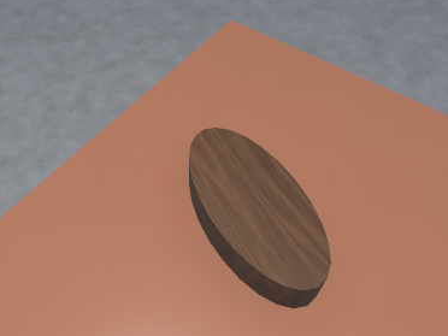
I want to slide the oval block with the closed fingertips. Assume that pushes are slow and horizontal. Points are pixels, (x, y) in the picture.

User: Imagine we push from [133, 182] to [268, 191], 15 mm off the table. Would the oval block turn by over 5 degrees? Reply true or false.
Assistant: true

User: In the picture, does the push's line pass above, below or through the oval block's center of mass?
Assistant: Above it

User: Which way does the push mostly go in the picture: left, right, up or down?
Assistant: right
